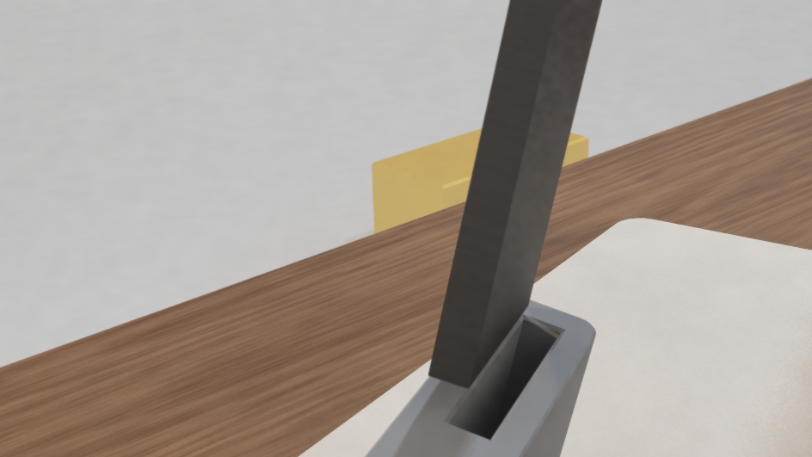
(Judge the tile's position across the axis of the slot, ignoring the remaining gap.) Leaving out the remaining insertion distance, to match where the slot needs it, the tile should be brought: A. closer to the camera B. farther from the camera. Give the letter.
A
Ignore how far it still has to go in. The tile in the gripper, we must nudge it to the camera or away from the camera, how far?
To the camera, 2.0 mm.
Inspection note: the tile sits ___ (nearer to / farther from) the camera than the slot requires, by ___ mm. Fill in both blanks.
Farther from, 2.0 mm
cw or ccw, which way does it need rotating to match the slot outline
cw
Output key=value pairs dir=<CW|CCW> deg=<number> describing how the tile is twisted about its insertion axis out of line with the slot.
dir=CCW deg=2
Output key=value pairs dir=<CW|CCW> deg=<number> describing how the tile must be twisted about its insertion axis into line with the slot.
dir=CW deg=2
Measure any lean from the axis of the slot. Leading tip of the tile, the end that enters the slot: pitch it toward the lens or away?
Away
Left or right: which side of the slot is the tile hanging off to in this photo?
left
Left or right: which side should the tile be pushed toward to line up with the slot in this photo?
right
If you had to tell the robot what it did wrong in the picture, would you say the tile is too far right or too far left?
I'd say it's too far left.
